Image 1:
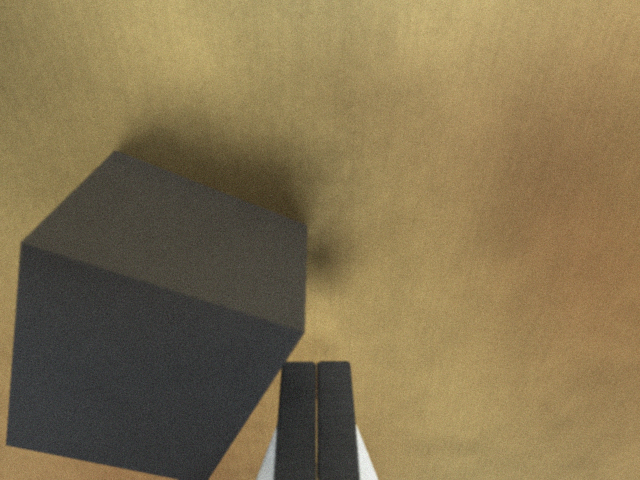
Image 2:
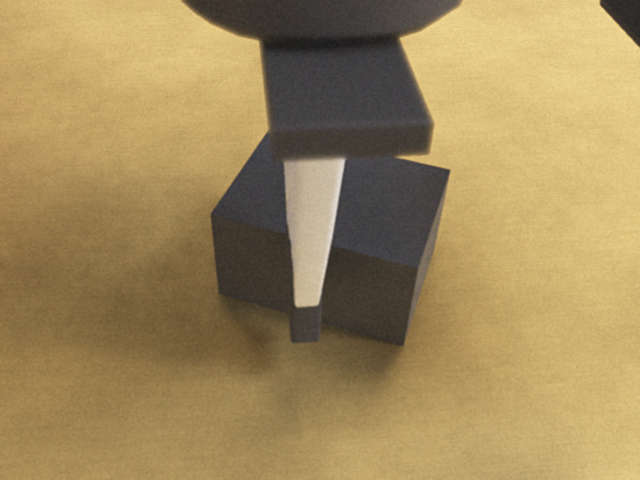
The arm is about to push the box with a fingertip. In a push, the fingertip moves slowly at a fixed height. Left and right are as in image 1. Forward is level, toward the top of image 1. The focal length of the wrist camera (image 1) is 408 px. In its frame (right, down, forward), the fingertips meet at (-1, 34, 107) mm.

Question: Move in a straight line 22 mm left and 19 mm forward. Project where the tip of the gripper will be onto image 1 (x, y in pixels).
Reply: (221, 320)

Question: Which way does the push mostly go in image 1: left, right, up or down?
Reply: left

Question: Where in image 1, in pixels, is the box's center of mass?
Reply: (163, 330)

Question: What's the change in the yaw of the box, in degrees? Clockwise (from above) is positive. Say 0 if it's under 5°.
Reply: -22
